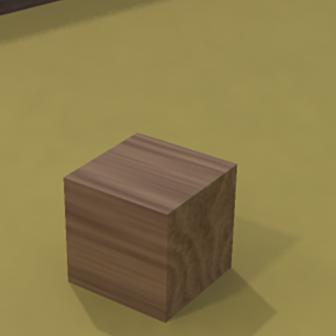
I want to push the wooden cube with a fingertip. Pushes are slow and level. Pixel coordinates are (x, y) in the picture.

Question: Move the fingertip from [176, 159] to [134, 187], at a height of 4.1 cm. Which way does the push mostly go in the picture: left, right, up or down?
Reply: left

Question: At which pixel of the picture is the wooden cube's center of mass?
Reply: [150, 224]

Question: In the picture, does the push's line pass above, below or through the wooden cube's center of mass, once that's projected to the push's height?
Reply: Above it

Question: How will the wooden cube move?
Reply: It slides, and turns counterclockwise by about 30° (seen from above).
